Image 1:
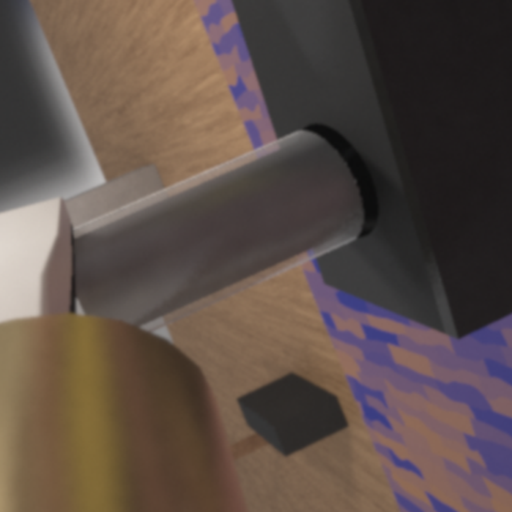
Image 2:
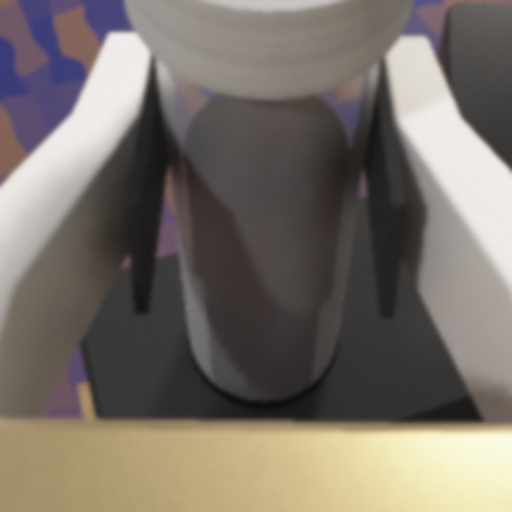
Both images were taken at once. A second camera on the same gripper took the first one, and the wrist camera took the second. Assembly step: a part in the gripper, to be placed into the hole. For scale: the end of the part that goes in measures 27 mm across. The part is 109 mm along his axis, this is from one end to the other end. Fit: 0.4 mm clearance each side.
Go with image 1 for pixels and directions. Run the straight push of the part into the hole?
Yes. It's lined up and straight, so push it straight in.
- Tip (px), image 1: [324, 185]
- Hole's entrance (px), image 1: [334, 181]
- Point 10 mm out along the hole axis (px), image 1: [295, 198]
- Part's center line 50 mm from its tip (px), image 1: [123, 274]
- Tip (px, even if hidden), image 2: [263, 326]
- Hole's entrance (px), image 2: [263, 332]
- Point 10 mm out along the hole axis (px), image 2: [264, 309]
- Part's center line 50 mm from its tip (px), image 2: [265, 186]
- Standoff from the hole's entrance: 2 mm
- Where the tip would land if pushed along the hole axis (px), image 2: [263, 332]
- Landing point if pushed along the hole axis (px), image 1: [334, 181]

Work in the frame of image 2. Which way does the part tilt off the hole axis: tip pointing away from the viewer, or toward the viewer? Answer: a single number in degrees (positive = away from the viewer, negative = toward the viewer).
0
